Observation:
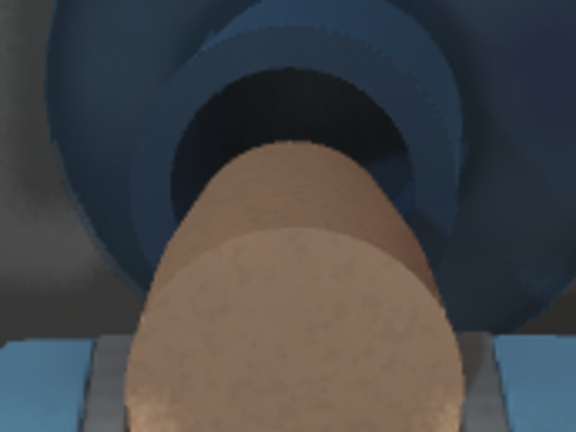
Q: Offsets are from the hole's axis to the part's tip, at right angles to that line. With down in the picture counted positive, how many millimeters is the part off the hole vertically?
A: 1.6 mm
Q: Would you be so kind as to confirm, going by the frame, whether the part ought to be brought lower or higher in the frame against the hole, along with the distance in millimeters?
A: Higher, 1.6 mm
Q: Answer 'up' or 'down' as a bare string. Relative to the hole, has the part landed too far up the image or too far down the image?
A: down
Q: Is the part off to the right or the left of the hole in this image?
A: The right
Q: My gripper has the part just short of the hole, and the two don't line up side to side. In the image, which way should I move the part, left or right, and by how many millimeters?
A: Left, 0.9 mm
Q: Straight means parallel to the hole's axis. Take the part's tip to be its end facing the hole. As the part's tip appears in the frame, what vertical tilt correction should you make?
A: Tip tilted down
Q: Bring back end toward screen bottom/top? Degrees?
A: Toward screen top, 4°
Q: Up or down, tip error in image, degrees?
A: Up 4°
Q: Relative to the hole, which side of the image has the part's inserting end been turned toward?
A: Left
